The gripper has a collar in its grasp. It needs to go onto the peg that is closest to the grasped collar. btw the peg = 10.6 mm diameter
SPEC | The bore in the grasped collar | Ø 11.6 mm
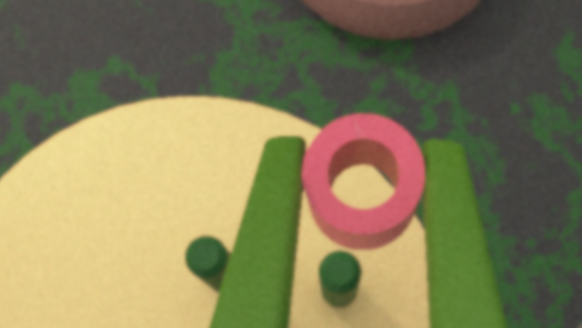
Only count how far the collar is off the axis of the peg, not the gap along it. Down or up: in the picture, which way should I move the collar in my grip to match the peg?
down
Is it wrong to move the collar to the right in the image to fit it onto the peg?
Yes
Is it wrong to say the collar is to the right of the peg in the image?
No
